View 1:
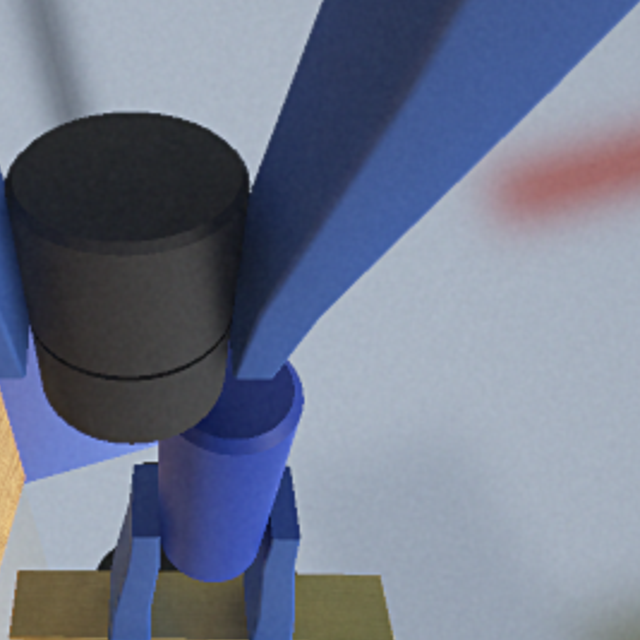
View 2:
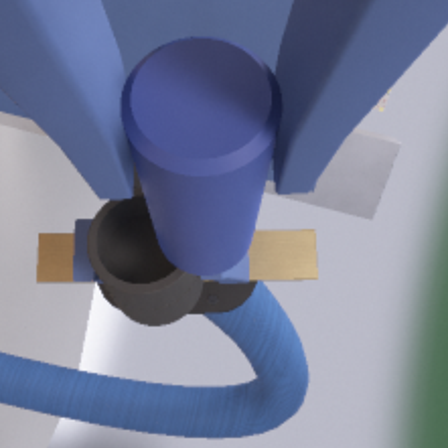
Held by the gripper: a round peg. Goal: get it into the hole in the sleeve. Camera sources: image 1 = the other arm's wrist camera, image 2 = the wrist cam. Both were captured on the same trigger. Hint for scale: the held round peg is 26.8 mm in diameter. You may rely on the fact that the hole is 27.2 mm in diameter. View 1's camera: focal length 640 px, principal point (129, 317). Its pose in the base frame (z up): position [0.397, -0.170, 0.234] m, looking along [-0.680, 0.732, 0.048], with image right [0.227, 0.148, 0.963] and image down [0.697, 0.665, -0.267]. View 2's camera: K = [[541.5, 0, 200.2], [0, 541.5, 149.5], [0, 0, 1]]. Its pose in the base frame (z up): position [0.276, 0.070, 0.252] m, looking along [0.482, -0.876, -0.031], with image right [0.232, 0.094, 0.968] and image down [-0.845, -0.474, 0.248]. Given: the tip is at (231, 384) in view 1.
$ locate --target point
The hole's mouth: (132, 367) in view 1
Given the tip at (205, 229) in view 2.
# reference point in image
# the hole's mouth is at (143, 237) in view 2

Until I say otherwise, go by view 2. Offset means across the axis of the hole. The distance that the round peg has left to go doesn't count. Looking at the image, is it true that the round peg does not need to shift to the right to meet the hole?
Yes

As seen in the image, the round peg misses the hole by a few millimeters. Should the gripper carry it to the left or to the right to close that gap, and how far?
To the left, 18 mm

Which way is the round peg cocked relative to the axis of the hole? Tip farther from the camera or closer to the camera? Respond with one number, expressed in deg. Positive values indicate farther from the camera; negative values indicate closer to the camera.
4

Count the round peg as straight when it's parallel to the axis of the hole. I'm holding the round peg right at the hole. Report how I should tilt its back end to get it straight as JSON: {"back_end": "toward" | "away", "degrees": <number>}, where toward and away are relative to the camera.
{"back_end": "away", "degrees": 4}
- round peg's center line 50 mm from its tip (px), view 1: (214, 499)
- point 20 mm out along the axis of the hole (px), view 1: (134, 431)
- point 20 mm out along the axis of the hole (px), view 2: (133, 209)
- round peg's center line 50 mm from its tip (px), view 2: (202, 152)
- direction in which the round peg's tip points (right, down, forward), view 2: [0.02, 0.44, 0.90]
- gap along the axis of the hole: 5 mm
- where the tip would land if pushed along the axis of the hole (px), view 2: (205, 235)
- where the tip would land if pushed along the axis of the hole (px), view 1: (233, 367)
